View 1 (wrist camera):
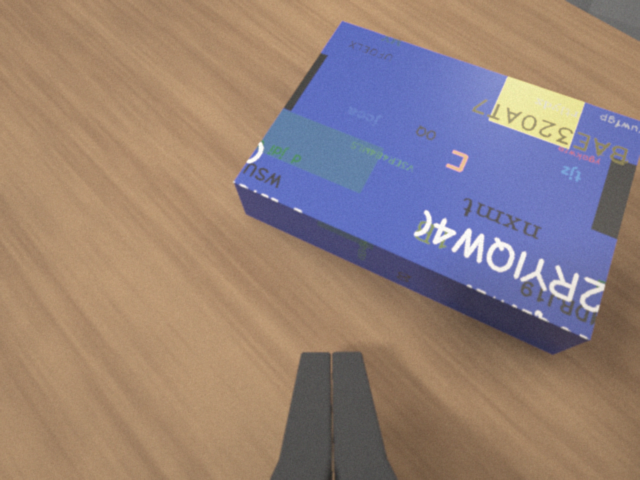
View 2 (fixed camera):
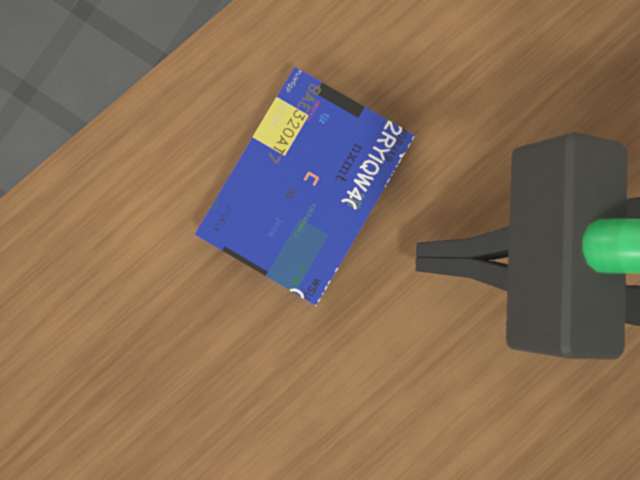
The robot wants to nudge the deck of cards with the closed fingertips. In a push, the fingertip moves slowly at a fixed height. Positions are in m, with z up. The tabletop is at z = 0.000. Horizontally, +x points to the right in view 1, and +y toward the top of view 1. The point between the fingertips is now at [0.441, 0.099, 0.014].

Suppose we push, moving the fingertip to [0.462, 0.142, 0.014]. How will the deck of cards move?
It slides along with almost no turn.

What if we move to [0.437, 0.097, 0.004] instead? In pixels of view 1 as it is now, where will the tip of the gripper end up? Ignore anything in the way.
[316, 405]
